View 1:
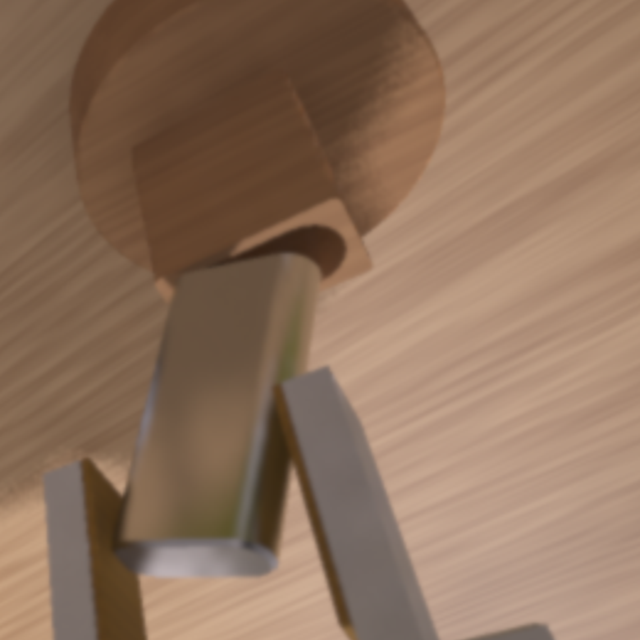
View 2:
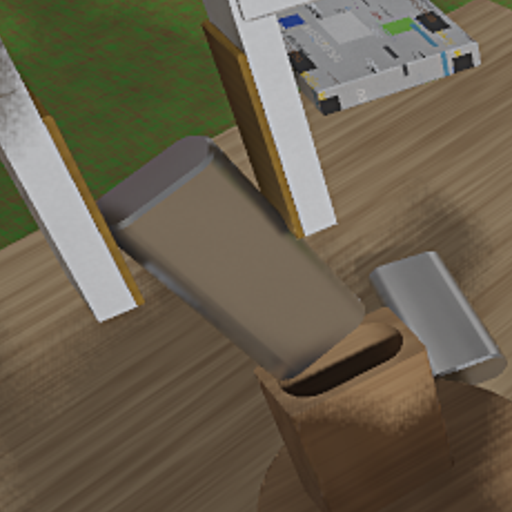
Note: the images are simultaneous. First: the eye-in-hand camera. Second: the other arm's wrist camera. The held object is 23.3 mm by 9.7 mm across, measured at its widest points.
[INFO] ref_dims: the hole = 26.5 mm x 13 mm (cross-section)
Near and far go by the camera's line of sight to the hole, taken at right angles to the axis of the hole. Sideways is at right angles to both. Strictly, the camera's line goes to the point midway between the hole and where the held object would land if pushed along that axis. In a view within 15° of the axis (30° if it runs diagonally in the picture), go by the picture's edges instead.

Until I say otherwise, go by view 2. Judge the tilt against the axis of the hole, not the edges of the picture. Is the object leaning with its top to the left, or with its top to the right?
Top to the left
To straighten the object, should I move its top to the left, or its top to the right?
Top to the right
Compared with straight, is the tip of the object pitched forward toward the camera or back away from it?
The tip is pitched back away from the camera.
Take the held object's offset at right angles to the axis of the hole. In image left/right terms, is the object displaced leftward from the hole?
Yes
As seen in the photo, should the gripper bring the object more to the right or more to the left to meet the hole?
It should bring it more to the right.
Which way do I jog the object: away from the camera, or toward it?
toward
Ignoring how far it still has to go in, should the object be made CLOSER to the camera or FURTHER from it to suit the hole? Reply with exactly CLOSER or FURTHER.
CLOSER
